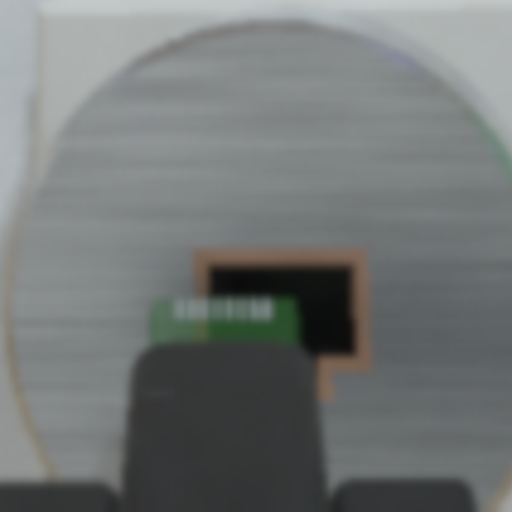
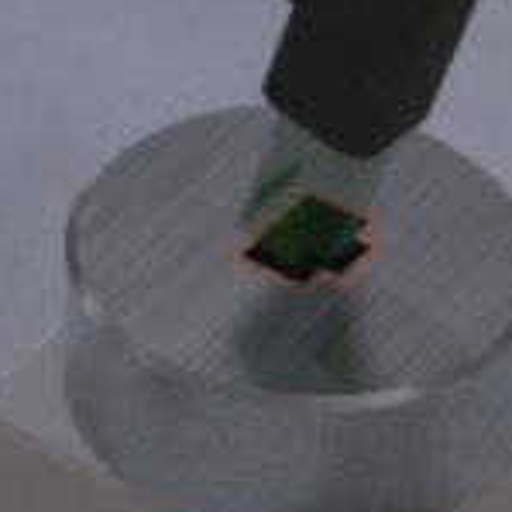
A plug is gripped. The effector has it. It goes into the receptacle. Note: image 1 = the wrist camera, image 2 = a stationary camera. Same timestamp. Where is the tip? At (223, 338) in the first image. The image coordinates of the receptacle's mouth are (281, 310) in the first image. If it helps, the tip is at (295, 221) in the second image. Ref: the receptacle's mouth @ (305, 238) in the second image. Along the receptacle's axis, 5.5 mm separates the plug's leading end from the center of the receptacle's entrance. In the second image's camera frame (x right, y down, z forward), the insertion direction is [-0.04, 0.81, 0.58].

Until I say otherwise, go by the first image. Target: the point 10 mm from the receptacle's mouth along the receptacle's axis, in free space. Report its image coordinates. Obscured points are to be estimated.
(270, 335)
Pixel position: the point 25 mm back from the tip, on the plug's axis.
(224, 492)
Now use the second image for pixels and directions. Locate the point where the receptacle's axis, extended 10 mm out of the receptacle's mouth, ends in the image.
(312, 158)
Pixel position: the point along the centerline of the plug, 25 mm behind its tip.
(377, 22)
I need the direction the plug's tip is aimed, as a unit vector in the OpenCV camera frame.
[-0.28, 0.76, 0.58]
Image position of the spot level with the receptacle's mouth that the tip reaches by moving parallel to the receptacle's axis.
(291, 265)
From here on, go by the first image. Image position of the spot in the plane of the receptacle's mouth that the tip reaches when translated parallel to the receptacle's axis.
(230, 324)
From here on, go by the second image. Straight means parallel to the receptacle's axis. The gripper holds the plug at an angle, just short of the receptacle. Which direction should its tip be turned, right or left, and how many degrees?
Right, 14 degrees
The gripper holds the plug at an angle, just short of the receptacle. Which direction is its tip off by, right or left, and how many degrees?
Left, 14 degrees
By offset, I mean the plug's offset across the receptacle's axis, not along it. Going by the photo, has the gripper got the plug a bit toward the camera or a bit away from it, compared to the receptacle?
A bit toward the camera, 4 mm.
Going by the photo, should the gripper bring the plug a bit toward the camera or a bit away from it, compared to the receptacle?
A bit away from the camera, 4 mm.
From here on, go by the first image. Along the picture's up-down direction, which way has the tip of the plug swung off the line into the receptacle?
Upward
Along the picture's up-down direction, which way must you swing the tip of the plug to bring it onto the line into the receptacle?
Downward
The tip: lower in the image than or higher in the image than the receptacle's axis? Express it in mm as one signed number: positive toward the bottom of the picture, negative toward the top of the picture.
1
